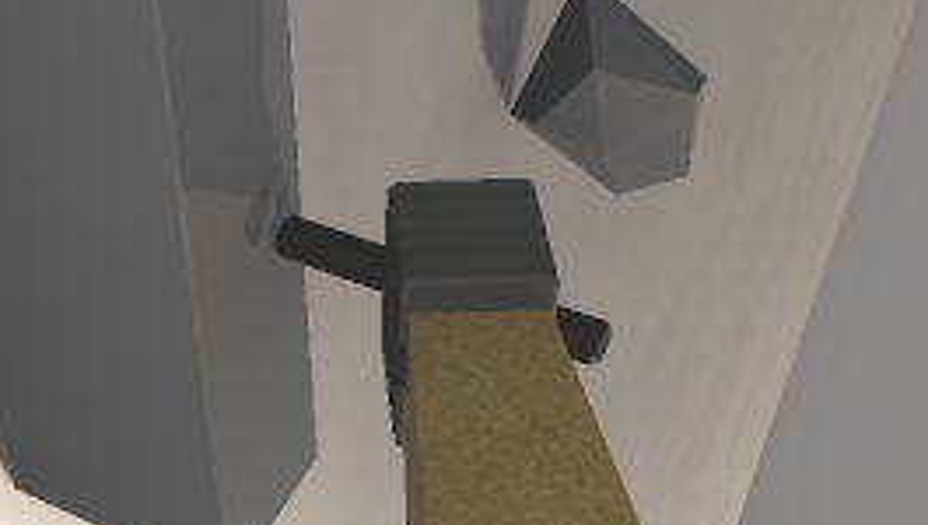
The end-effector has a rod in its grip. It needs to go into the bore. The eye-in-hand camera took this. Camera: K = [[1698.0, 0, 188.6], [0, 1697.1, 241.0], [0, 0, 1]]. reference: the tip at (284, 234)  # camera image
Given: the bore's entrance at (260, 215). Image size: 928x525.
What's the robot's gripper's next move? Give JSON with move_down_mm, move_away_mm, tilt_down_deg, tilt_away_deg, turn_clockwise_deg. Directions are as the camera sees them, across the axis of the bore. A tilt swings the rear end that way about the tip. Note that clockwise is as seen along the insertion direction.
{"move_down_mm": -1.1, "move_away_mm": -7.1, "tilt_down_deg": 0, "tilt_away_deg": 0, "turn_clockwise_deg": 0}
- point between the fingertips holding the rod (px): (454, 263)
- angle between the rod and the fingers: 58 deg
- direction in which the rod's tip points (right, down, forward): [-0.85, -0.30, 0.43]

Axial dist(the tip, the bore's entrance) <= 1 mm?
yes
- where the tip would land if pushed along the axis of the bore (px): (282, 234)
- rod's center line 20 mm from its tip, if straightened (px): (459, 294)
